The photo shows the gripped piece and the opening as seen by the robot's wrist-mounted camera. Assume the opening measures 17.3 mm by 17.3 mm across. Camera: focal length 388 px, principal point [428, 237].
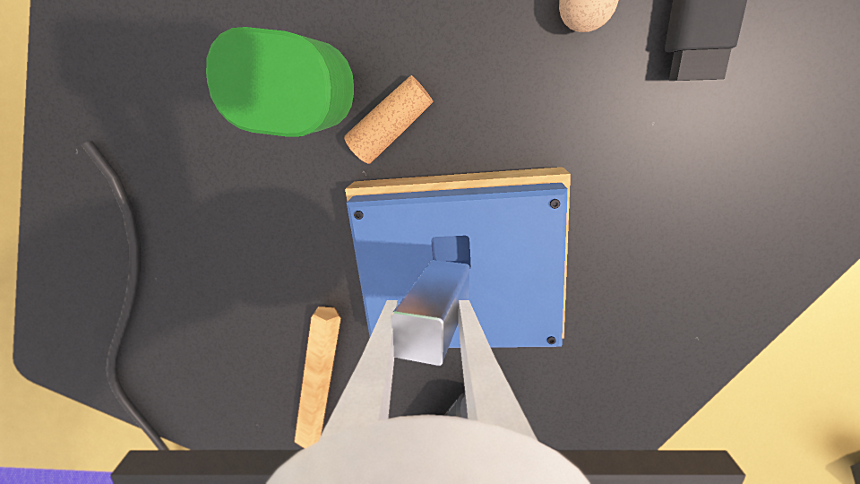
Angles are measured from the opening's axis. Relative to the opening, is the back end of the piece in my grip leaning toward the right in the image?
No
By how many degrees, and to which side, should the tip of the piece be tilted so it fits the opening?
10.2° to the left
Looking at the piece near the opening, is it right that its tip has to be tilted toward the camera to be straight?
Yes
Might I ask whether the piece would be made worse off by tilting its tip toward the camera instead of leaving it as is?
No
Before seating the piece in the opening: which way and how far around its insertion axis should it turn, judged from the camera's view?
counterclockwise 5.4°
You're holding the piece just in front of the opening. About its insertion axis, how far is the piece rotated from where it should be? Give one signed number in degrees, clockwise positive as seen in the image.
+5.4°
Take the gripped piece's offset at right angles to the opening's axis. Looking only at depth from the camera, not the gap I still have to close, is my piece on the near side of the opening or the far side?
It's on the far side.
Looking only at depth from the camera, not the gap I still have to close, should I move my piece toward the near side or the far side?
Toward the near side.
